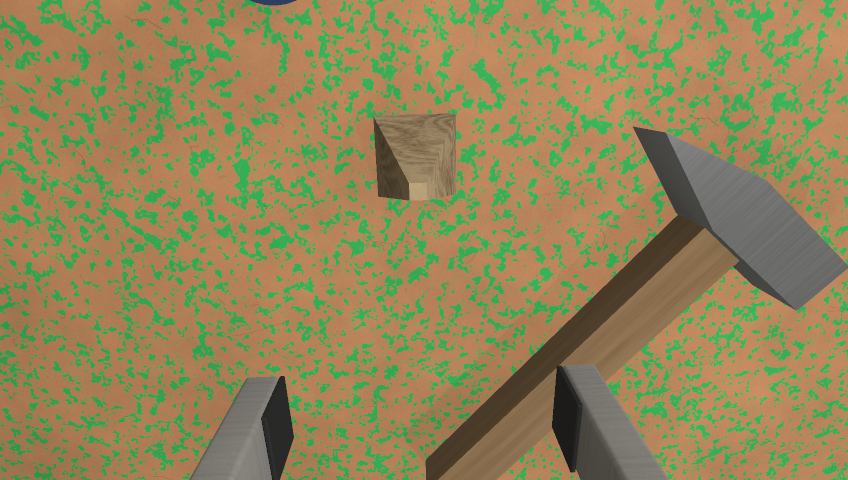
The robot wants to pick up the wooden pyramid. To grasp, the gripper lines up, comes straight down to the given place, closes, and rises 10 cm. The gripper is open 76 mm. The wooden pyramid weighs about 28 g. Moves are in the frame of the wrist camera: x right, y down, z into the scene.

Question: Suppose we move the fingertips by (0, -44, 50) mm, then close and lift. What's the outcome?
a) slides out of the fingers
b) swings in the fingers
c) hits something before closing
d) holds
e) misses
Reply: e
